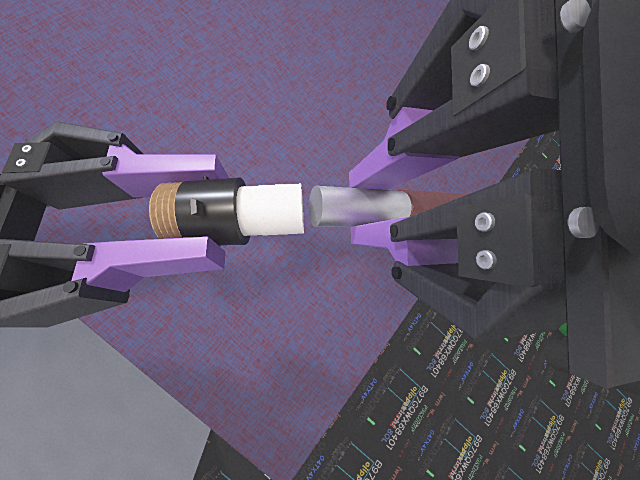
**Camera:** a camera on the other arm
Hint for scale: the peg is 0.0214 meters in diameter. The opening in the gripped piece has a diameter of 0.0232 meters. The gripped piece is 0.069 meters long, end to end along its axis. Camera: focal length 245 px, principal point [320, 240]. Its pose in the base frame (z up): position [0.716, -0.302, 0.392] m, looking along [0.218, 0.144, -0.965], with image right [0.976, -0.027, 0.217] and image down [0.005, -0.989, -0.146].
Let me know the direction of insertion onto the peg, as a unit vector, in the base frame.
[0.99, 0.05, -0.15]
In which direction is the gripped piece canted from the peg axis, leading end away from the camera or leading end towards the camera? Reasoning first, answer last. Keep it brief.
If it were straight, the gripped piece would be seen about 73° from end-on
It's seen about 91° from end-on
Its tail end leans 91 - 73 = 18° away from the camera, so its leading end points towards the camera
So: towards
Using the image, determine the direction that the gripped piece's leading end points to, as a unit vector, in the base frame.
[0.98, 0.03, 0.18]
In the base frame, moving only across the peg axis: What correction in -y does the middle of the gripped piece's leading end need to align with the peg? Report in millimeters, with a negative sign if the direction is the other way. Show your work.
Move down in the image ≈ -1.4 mm, along [0.01, -0.96, -0.28]
Move away from the camera ≈ -3.0 mm, along [-0.15, 0.27, -0.95]
y: -1.4 × -0.96 + -3.0 × 0.27 = 0.5 mm
So: -0.5
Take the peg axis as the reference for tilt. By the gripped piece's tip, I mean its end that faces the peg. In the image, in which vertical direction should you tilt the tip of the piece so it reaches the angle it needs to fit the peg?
Down
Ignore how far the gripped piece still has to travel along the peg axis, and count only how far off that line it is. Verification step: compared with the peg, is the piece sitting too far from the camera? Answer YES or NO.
YES
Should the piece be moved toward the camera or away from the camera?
toward the camera
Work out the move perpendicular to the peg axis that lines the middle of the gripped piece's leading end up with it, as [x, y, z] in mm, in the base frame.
[0.5, 0.6, 3.3]
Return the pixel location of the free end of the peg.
[315, 206]
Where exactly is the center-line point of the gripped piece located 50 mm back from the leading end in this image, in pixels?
[206, 213]
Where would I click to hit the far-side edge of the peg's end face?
[308, 206]
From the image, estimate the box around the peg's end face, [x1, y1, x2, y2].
[308, 185, 322, 226]
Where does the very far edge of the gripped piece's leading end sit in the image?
[303, 208]
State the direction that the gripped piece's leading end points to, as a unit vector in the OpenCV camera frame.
[1.00, -0.05, 0.04]
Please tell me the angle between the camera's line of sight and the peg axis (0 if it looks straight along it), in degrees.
70 degrees
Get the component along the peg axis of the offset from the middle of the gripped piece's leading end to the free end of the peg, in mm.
5.9 mm
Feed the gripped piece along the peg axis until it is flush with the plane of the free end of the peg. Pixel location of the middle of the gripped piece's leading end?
[313, 209]
